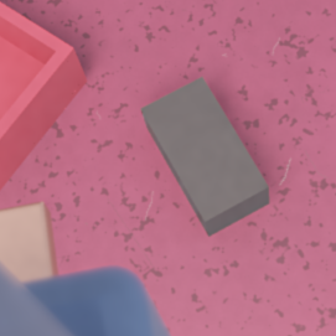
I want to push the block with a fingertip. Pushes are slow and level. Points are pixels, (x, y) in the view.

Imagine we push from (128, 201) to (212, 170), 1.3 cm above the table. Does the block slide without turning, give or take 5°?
No
